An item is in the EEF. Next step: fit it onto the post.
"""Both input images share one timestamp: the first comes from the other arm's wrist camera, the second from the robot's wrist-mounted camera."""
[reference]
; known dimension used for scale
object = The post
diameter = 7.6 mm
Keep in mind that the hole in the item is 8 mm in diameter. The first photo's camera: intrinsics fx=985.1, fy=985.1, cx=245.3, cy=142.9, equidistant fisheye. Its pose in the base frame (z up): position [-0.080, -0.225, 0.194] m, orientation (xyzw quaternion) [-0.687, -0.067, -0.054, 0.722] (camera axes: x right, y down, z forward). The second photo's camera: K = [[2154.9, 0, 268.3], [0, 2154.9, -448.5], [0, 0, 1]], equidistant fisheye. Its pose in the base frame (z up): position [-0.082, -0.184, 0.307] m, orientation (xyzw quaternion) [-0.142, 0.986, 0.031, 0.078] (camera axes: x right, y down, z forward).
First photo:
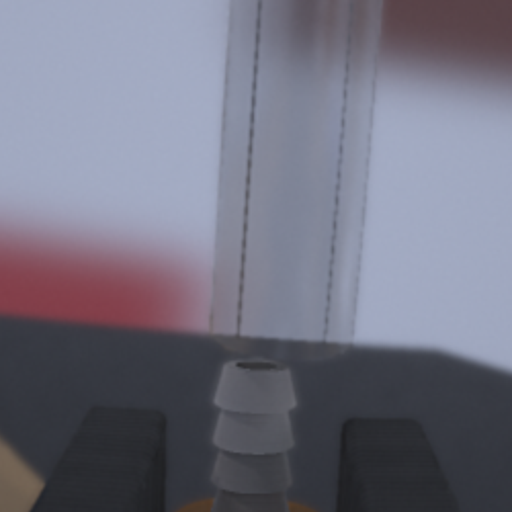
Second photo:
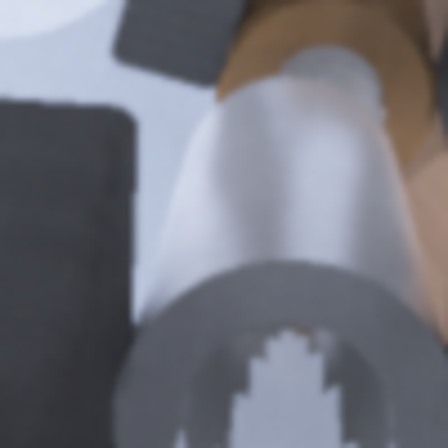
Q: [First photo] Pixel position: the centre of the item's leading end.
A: (281, 337)

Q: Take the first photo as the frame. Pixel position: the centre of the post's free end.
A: (256, 365)

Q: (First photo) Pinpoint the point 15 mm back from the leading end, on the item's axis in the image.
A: (293, 174)

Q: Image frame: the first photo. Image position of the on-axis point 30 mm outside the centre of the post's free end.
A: (269, 32)

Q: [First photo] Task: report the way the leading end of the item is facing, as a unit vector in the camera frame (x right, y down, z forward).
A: [-0.06, 0.99, 0.13]

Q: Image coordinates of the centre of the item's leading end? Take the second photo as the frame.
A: (290, 181)

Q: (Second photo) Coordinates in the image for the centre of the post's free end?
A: (325, 170)

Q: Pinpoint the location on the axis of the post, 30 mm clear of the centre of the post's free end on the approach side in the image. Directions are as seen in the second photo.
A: (322, 370)

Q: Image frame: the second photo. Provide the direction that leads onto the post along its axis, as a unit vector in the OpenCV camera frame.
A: [0.03, -0.06, 1.00]

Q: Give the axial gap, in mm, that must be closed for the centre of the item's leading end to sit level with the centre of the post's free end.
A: 2.6 mm

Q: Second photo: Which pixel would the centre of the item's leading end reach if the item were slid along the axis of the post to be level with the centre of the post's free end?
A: (290, 167)

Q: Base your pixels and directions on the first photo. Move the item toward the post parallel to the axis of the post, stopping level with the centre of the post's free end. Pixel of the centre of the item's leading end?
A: (280, 365)

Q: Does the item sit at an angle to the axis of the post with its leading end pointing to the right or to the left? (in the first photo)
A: Left

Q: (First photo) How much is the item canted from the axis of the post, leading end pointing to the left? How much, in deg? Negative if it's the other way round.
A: +2

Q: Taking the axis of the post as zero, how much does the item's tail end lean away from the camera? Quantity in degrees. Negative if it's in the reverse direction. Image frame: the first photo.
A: -9

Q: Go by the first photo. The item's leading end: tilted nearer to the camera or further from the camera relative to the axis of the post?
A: Further

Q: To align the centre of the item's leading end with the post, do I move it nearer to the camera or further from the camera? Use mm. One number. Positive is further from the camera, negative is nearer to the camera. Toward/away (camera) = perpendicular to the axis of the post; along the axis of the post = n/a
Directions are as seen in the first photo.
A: -0.5

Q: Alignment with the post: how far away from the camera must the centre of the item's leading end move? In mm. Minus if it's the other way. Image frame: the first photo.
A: -0.5
